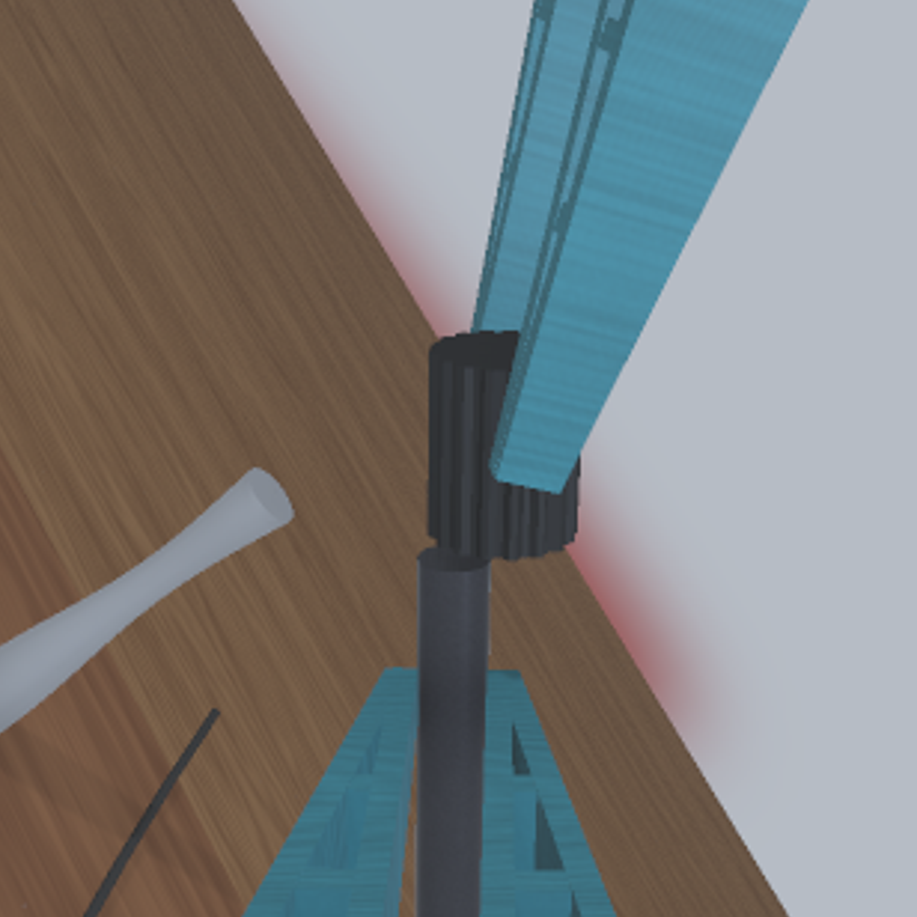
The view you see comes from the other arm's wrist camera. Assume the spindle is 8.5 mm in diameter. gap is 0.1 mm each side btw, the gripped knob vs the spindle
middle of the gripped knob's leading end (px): (502, 530)
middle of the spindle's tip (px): (454, 557)
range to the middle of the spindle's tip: 16.6 cm
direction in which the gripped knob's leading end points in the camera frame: [-0.04, 0.93, 0.35]
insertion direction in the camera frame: [-0.04, 0.94, 0.33]
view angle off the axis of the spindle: 67 deg
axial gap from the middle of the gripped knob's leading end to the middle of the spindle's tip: 2.9 mm
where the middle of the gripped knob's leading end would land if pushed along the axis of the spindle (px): (501, 554)
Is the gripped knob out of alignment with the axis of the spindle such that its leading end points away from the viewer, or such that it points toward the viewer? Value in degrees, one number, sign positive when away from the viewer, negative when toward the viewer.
1
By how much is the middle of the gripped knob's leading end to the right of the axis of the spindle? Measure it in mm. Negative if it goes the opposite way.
5.4
